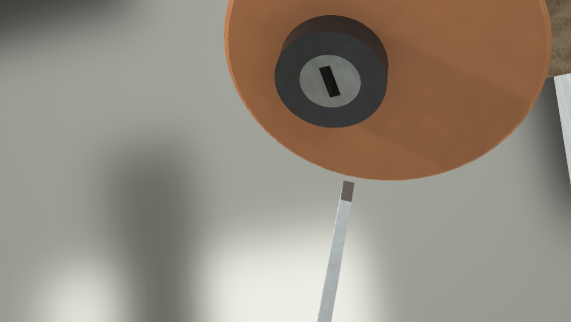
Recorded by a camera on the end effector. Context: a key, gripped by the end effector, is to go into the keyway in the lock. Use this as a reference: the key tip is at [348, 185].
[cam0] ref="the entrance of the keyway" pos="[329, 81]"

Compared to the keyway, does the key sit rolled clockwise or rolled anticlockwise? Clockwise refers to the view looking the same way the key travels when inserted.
clockwise

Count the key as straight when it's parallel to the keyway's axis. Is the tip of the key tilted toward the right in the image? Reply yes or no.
yes

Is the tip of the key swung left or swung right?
It's swung right.

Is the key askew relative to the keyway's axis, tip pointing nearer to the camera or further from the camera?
nearer

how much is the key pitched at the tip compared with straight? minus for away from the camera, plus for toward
+11°

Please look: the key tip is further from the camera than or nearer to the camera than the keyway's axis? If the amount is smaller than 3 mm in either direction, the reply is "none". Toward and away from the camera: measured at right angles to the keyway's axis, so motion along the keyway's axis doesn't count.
further

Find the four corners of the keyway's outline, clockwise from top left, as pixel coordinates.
[318, 67], [329, 65], [341, 95], [329, 97]

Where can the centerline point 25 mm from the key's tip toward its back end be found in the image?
[327, 301]

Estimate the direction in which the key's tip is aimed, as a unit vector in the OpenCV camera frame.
[0.21, -0.63, 0.74]

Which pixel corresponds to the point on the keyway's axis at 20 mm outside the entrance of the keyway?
[319, 135]

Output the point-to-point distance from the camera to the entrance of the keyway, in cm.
14.7 cm

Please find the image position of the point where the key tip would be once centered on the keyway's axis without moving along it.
[318, 140]

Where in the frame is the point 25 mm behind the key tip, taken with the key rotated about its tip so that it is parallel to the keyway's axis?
[335, 284]

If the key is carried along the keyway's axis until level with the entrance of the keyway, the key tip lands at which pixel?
[356, 121]
